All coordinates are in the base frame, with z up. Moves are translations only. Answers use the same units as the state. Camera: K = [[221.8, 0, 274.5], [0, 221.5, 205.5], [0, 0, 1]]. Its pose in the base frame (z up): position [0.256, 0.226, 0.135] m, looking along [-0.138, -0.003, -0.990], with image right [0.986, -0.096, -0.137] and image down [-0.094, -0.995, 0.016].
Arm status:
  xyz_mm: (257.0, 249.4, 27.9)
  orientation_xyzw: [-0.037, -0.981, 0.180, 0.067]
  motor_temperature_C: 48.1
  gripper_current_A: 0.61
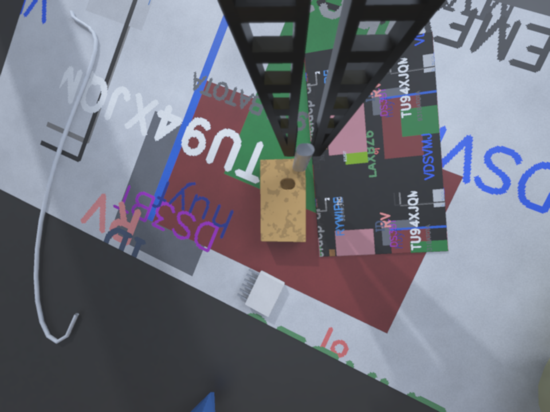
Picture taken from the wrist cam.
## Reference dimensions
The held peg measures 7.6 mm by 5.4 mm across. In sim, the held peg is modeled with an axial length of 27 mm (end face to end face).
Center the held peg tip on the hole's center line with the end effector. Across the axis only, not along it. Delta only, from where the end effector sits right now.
(-7.4, -8.4, 0.0)
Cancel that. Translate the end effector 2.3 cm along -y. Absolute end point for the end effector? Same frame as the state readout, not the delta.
(257.0, 226.4, 27.9)
